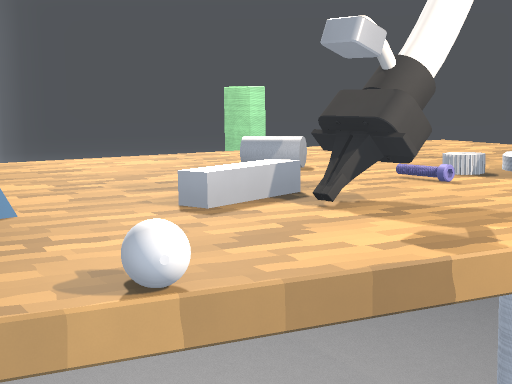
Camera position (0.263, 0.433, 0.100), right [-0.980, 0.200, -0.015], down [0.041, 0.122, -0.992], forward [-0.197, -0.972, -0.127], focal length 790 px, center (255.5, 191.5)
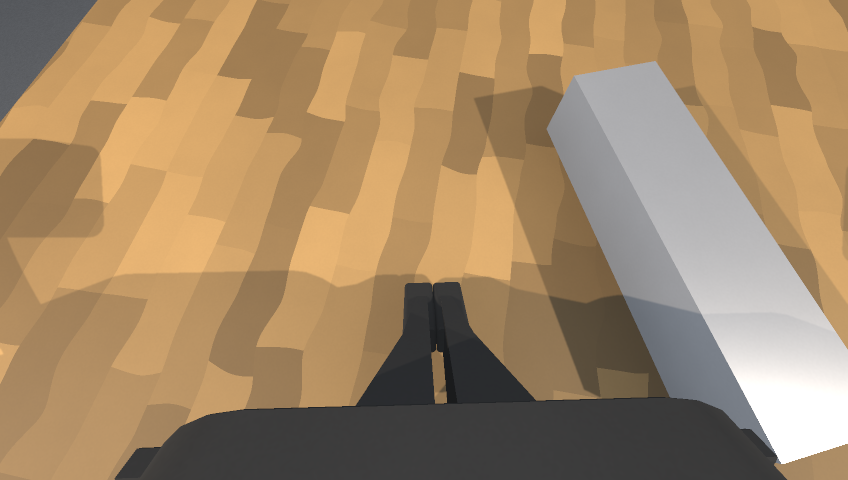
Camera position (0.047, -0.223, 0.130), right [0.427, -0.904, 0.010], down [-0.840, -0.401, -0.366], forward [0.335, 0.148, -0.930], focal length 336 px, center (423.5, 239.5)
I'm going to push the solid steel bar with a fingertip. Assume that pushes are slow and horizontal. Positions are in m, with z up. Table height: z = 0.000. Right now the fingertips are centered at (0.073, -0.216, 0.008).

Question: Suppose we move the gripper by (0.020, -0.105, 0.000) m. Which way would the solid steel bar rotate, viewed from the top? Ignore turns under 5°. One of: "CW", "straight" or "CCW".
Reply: CCW

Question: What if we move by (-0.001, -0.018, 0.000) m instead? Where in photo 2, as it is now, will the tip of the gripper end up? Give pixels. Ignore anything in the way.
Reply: (476, 316)

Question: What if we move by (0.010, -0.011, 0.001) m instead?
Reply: (470, 282)
